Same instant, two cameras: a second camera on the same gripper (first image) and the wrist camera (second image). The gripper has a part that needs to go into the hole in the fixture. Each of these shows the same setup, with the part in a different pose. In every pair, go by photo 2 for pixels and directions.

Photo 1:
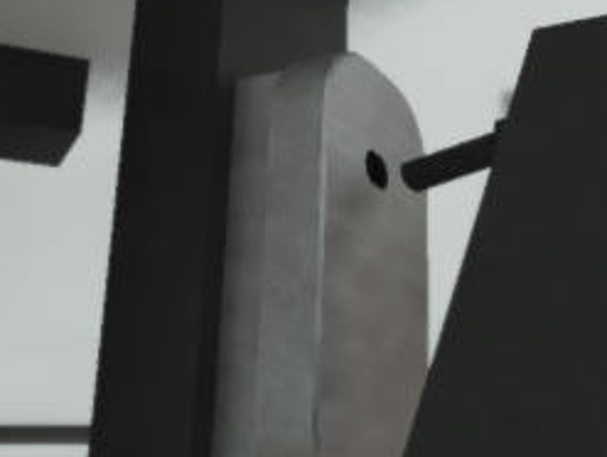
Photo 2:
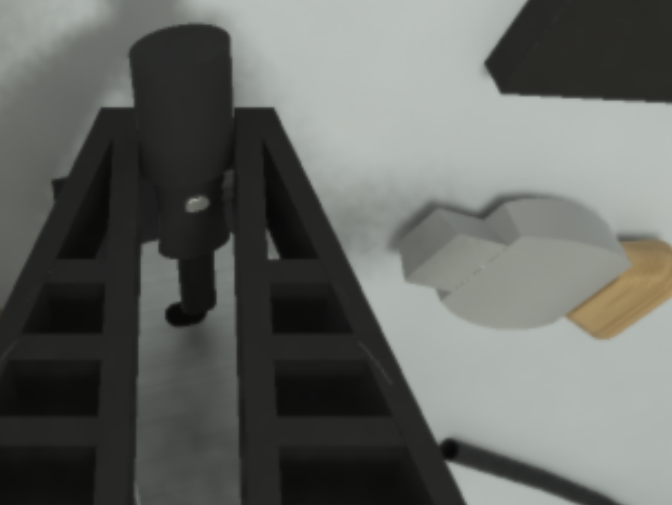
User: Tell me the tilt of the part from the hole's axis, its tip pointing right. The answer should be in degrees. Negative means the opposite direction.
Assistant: +3

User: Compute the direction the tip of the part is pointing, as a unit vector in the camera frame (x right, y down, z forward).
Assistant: [0.05, 0.74, 0.67]

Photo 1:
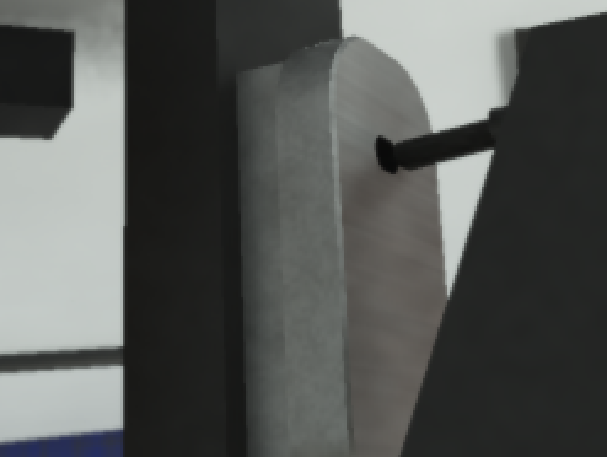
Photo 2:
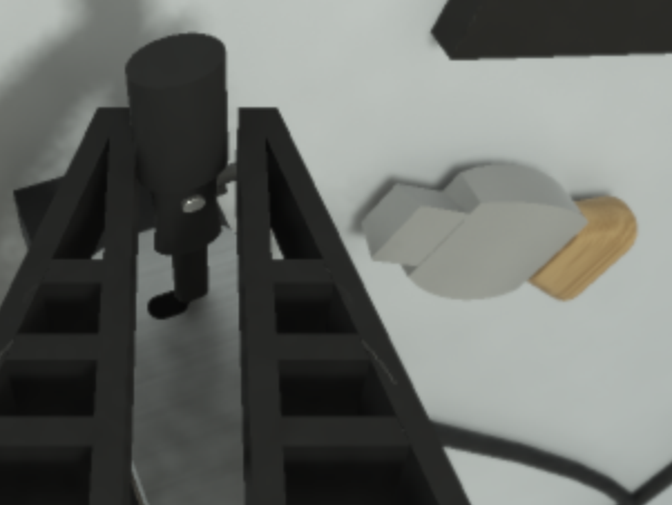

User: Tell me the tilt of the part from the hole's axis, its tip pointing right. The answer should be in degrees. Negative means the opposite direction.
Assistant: +1

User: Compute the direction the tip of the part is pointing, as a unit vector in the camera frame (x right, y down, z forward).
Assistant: [0.04, 0.67, 0.74]

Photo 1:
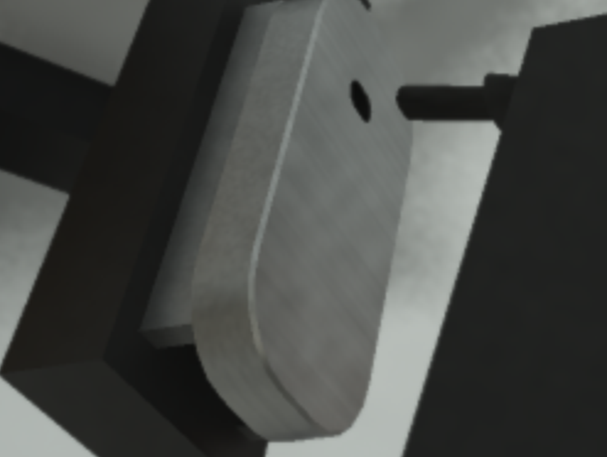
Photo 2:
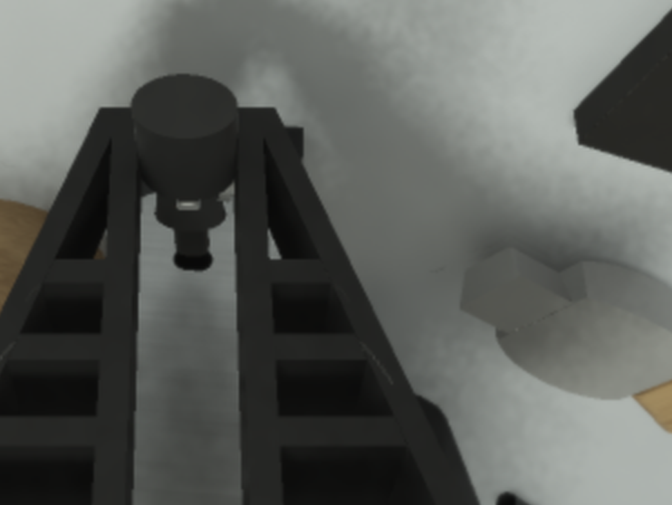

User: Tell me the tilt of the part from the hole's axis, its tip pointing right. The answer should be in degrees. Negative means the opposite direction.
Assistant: +1

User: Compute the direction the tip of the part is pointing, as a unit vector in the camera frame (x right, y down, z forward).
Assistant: [0.02, 0.43, 0.90]

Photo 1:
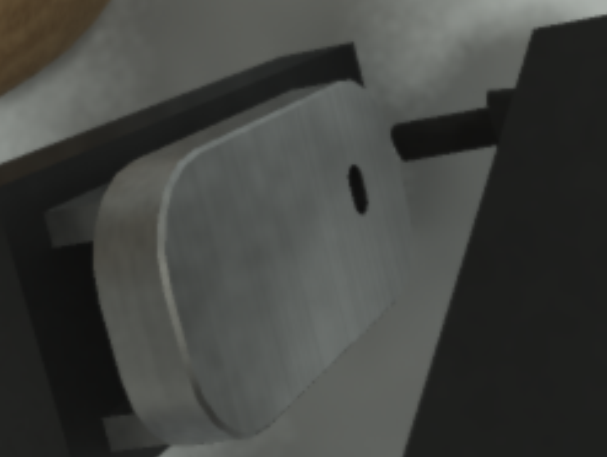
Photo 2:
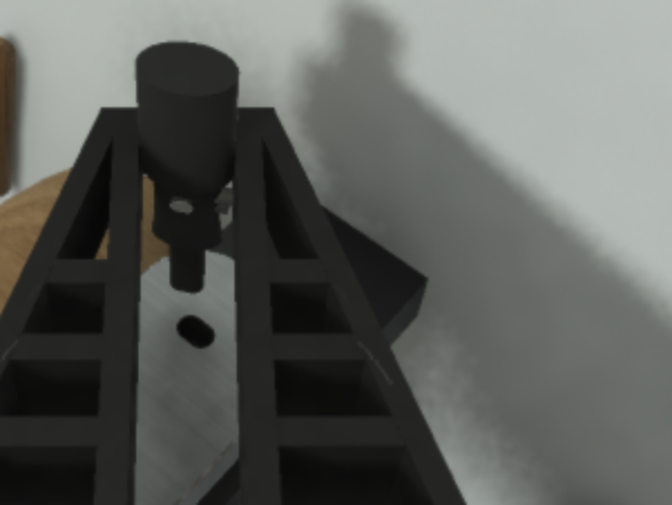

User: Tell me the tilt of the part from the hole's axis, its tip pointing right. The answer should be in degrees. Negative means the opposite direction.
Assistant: 0

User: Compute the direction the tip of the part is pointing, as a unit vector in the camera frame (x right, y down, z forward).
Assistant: [0.00, 0.63, 0.78]
